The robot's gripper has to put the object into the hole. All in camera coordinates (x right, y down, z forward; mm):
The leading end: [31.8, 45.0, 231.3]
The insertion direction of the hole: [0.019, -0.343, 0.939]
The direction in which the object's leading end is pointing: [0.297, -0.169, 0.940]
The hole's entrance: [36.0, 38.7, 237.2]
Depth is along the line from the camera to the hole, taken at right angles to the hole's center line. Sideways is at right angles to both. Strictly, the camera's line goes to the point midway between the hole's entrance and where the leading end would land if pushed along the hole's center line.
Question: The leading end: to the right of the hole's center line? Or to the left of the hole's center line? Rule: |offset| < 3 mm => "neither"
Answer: Left

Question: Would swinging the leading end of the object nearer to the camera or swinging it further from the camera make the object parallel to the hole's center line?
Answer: Nearer

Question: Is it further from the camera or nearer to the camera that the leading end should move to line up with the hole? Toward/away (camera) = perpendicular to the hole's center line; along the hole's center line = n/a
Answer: Nearer

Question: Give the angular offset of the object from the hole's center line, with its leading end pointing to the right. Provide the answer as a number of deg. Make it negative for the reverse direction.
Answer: 13
